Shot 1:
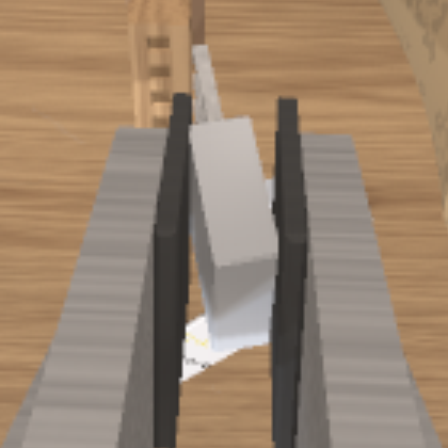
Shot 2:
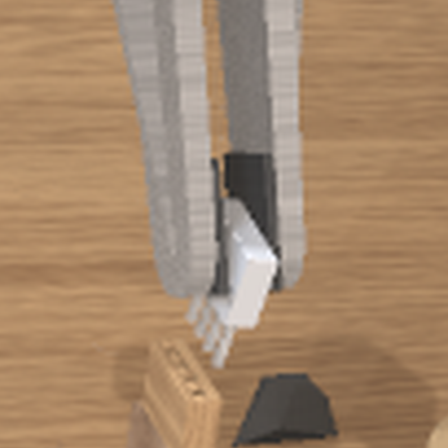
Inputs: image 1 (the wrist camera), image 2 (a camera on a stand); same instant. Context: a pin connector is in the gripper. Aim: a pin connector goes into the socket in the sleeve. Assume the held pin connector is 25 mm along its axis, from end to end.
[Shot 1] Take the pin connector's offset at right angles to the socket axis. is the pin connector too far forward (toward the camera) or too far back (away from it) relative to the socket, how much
too far forward, 4.0 mm

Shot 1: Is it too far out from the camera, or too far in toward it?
Too far in toward the camera, 4.0 mm.

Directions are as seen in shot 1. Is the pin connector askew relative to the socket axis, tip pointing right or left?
left

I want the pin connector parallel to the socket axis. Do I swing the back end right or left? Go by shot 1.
left

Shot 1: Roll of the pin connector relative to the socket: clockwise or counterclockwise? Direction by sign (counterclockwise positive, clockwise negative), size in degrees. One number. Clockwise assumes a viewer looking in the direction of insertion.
0

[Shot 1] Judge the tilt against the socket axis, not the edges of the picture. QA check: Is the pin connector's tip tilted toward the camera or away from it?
The tip is tilted 3° toward the camera.

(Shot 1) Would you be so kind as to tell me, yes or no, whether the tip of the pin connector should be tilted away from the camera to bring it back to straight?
Yes

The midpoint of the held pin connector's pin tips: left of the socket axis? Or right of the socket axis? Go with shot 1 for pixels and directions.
right

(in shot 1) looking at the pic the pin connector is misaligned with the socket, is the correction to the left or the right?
to the left
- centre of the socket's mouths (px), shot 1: (161, 86)
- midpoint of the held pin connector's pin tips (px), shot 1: (199, 89)
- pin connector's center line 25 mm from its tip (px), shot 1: (243, 304)
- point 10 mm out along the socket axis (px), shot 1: (158, 160)
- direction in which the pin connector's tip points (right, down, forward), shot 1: [-0.16, -0.78, 0.60]
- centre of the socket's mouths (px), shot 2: (185, 370)
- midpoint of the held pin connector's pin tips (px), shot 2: (203, 342)
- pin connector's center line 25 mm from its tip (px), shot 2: (244, 230)
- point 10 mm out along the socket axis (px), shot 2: (192, 324)
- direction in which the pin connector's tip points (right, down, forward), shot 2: [-0.28, 0.85, 0.45]
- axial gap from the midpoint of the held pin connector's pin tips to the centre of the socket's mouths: 3.4 mm
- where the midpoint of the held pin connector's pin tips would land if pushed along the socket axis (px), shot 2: (201, 357)
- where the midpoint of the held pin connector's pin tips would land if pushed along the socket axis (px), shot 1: (200, 65)

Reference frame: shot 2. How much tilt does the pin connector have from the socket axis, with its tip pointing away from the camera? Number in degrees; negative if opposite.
-1

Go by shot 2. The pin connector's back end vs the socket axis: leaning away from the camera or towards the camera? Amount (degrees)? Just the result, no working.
away, 1°

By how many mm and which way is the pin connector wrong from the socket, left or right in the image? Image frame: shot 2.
2.5 mm right
